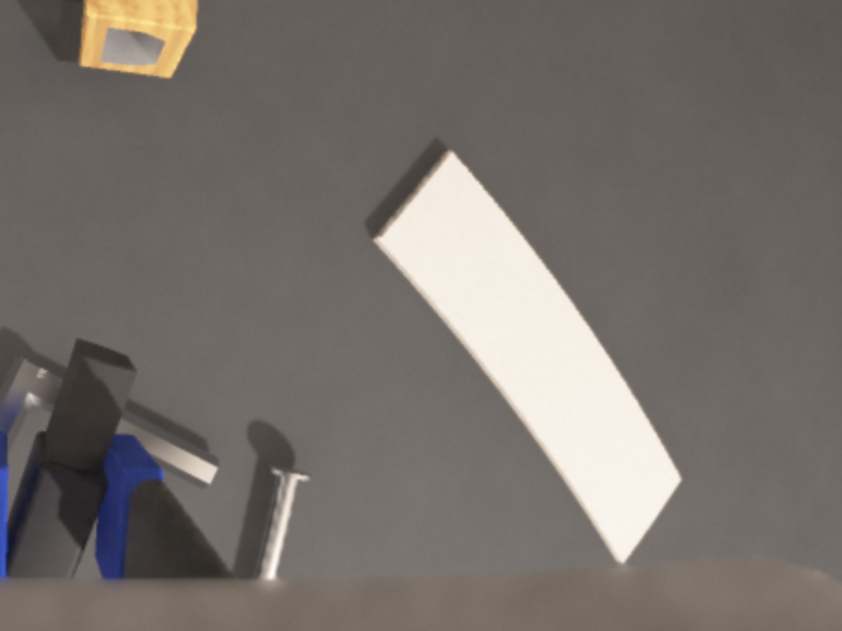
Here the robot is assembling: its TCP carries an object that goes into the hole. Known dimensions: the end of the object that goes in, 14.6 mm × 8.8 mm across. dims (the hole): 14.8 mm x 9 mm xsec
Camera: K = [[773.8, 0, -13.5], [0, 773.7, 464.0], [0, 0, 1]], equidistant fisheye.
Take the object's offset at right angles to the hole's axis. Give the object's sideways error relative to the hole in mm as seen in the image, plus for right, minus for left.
+1 mm
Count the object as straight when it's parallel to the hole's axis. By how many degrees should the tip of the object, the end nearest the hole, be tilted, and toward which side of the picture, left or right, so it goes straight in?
12.0° to the left
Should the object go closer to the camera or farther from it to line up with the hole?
Closer
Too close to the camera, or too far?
Too far.
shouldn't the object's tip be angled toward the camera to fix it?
no
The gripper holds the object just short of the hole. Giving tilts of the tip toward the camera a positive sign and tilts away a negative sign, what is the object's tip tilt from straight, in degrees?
+9.2°
